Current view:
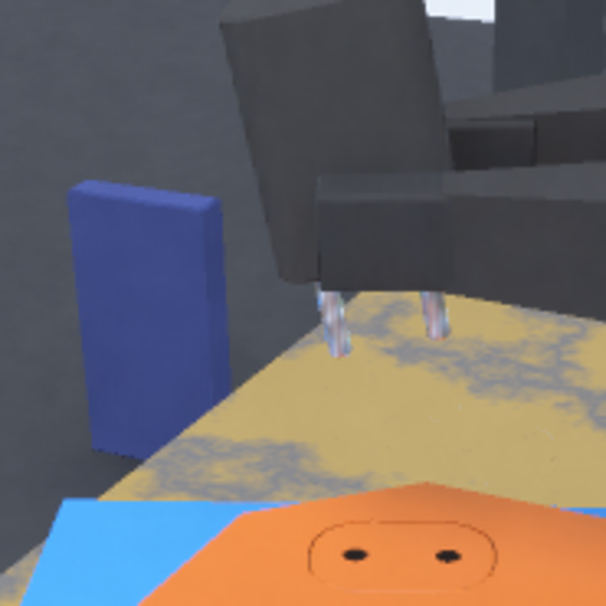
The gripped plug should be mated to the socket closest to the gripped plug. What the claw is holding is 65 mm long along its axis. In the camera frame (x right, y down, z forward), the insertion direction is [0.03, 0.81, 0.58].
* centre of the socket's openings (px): [401, 555]
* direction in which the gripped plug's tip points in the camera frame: [0.22, 0.80, 0.56]
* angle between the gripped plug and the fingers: 100.4 degrees
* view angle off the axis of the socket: 61.4 degrees
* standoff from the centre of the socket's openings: 45.5 mm
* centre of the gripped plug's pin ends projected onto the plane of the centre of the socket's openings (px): [390, 557]
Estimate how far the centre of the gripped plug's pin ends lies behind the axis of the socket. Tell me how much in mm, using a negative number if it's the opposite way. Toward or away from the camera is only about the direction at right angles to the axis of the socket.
-0.6
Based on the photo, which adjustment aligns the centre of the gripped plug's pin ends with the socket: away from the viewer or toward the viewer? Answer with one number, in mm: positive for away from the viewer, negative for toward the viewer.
0.6
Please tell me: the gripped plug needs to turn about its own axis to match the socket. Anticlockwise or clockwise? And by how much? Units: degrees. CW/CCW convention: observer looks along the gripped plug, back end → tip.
0.0 degrees
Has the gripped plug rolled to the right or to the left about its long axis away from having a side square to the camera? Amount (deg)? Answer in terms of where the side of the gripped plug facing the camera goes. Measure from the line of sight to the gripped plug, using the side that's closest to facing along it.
7.2 degrees left
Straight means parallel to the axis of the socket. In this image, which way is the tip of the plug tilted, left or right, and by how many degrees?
Right, 11.0 degrees
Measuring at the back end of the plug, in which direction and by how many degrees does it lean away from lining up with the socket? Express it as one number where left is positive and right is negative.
+11.0°
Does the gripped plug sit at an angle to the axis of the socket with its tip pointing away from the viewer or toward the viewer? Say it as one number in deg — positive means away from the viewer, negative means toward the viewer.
0.0
